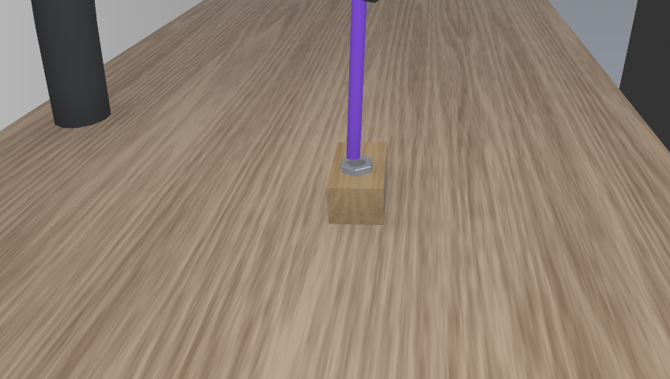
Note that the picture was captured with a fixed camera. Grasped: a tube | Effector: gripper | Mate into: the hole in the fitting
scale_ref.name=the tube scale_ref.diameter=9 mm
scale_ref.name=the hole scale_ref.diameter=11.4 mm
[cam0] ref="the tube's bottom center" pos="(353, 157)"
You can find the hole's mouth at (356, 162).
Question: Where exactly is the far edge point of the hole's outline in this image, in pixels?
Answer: (356, 158)
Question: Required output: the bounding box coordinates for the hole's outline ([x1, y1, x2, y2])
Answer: [348, 158, 365, 166]
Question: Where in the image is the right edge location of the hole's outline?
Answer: (365, 161)
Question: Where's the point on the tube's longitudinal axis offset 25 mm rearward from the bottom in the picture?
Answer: (354, 120)
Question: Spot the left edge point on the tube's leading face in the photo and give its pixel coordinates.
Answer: (346, 157)
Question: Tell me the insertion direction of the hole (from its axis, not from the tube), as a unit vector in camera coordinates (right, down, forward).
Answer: [0.05, 0.87, 0.50]
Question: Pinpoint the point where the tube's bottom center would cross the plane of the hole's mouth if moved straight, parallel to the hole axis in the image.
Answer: (353, 162)
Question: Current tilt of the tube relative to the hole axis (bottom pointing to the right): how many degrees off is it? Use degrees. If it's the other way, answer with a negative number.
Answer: -4
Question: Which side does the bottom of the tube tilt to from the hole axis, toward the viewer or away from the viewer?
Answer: toward
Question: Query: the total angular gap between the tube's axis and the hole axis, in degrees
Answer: 6
